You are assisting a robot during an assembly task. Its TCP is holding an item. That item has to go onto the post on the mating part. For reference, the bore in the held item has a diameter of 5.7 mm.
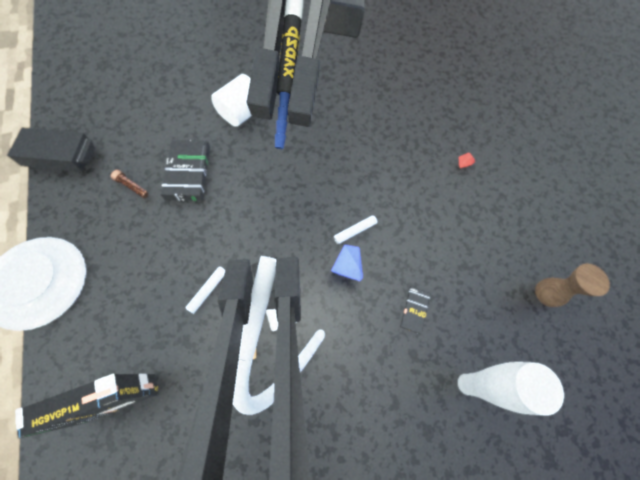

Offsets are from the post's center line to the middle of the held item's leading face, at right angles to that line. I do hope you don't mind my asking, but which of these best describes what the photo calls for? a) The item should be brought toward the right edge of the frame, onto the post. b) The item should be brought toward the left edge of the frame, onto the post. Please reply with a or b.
b
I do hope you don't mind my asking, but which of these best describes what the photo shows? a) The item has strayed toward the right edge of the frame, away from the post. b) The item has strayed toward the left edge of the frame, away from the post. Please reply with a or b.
a
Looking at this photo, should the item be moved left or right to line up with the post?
It should be moved left.
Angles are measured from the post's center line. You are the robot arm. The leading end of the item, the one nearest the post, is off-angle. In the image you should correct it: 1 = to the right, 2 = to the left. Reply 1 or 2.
2
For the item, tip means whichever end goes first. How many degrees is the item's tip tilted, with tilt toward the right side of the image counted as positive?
9°
